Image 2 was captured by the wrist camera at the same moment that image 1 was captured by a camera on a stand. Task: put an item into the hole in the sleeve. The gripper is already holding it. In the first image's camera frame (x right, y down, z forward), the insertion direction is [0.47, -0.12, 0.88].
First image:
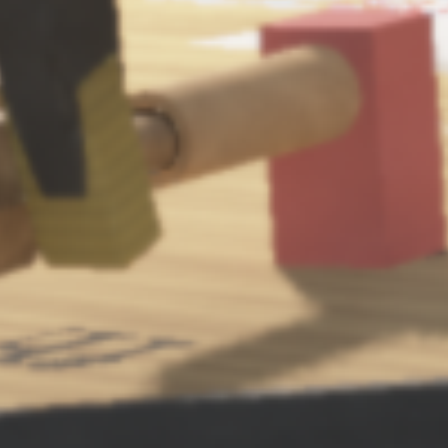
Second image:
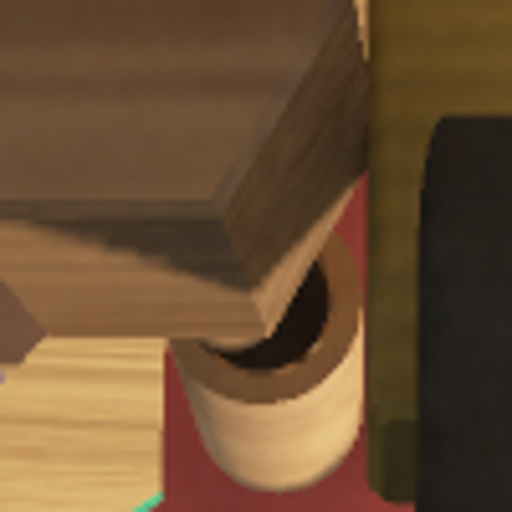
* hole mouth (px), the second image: (262, 300)
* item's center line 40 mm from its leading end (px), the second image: (137, 85)
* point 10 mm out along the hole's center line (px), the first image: (93, 156)
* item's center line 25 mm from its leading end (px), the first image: (19, 180)
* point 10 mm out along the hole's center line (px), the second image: (255, 258)
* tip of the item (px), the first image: (152, 142)
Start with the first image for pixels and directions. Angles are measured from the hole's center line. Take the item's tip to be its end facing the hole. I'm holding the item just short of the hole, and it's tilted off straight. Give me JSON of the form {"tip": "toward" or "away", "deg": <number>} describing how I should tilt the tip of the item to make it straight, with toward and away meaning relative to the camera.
{"tip": "toward", "deg": 3}
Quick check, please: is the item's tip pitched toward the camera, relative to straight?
No
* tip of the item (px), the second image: (231, 295)
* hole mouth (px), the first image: (148, 140)
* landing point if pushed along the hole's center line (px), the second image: (233, 301)
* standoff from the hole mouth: 2 mm
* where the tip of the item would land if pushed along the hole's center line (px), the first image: (160, 140)
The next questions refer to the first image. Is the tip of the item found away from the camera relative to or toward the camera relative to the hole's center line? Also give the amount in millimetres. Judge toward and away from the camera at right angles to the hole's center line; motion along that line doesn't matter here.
toward, 1 mm
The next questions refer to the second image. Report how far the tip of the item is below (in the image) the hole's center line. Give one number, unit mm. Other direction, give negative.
0
